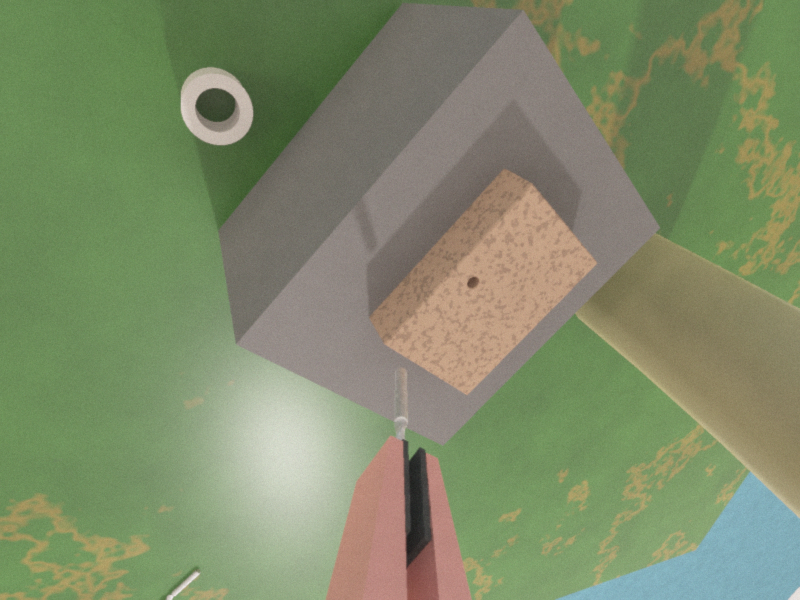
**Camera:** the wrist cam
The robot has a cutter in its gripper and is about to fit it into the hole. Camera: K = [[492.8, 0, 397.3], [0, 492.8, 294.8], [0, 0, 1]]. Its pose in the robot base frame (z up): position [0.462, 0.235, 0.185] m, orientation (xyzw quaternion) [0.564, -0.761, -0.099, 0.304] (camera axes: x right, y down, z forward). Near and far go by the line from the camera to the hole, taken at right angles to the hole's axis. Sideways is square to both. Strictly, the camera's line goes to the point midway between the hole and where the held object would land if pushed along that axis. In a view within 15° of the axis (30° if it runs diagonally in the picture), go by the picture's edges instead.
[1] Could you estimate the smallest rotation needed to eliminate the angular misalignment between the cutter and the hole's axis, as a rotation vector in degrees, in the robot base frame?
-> [19, -13, 0]
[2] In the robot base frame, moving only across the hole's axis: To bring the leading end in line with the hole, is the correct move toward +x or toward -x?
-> +x
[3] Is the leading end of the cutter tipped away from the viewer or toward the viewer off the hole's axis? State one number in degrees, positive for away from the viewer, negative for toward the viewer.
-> 19
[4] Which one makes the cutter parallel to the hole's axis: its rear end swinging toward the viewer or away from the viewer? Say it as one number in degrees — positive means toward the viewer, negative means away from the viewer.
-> -19
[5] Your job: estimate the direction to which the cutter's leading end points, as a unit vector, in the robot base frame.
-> [-0.21, -0.32, -0.92]
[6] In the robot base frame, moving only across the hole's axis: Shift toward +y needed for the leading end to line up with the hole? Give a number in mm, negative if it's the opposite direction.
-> -29.4
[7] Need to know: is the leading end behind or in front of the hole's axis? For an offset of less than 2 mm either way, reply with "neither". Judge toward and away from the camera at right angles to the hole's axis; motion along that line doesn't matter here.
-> behind
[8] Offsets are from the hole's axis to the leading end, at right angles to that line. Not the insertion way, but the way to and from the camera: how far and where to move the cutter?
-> 3.9 mm closer to the camera
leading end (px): (400, 371)
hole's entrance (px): (473, 282)
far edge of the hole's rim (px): (476, 287)
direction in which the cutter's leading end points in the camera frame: [0.00, -0.39, 0.92]
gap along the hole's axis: 7.5 mm
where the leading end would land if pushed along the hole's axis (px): (392, 356)
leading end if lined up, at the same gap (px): (485, 295)
